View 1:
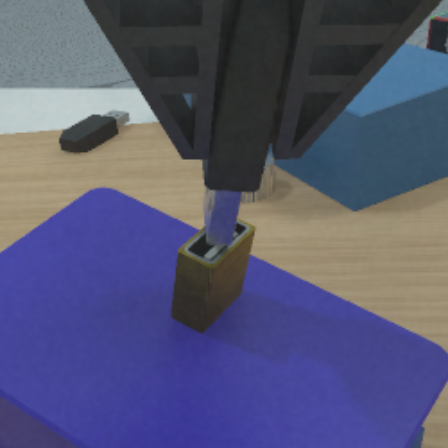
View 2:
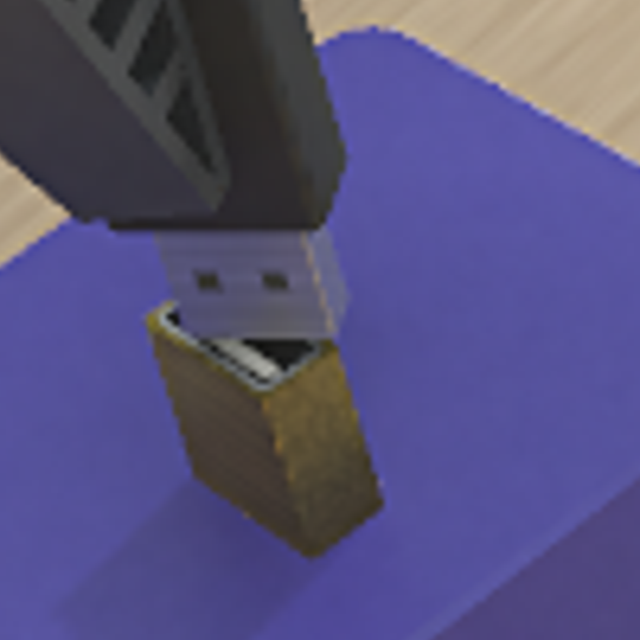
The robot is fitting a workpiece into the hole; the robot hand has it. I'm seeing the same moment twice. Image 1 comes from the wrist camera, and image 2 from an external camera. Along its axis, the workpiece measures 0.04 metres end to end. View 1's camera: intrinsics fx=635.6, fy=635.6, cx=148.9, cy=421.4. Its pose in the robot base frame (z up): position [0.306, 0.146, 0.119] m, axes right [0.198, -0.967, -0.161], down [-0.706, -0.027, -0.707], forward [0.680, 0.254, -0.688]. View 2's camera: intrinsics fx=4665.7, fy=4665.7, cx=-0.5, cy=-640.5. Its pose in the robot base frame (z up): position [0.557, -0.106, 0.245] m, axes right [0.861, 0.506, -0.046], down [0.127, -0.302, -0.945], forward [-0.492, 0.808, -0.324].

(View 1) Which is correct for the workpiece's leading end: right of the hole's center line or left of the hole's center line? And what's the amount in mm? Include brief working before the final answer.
Leading end at [216, 224], hole at [217, 238]
Gap along the axis ≈ 1.2 mm
Pushed straight in, it lands at [215, 230]
Its miss has a component of 3.1 px left
Scale that way ≈ 5.52 px/mm
Offset = 3.1 / 5.52 = 0.6 mm
Answer: 0.6 mm left

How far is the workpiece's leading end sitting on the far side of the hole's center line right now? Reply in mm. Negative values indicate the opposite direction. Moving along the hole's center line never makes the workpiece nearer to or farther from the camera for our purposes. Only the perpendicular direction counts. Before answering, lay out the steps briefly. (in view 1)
View 1: leading end at [216, 224], hole at [217, 238]
View 2: leading end at [267, 319], hole at [239, 332]
Let g be the gap along the axis, d the offset away from view 1's camera, and s the offset to the right in view 1
s ≈ -0.6 mm
In view 1 it looks 2.4 mm out along the axis: 0.8 g + 0.59 d = 2.4
In view 2 it looks 0.3 mm out along the axis: 0.78 g - 0.37 d - 0.51 s = 0.3
Solving: g = 1.2 mm, d = 2.5 mm
Answer: 2.5

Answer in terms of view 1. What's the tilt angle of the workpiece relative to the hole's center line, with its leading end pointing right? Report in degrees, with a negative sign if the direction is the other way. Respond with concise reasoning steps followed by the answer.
Leading end at [216, 224]
30 mm back along its center line: [248, 47]
If it were straight, that would be at [245, 47]
The difference has a component of 2.9 px right
At about 6.99 px/mm, that's 2.9 / 6.99 = 0.4 mm
Its rear end leans asin(0.4 / 30) = 1° that way, so its leading end points left
Answer: -1

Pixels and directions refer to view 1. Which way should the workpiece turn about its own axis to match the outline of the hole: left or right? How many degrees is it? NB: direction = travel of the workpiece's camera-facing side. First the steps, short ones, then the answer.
Across its leading end, its midline runs from [204, 223] to [229, 225]
Matched to the hole, that would run from [206, 219] to [227, 229]
So it's rolled about 36° right
Answer: 36° left
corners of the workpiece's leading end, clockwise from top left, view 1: [202, 204], [226, 205], [231, 246], [206, 244]
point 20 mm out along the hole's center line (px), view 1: [235, 131]
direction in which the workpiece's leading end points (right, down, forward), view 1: [-0.07, 0.60, 0.80]
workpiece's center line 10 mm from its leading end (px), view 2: [235, 217]
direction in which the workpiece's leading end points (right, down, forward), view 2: [0.26, 0.85, 0.46]
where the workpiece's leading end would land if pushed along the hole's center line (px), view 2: [271, 331]
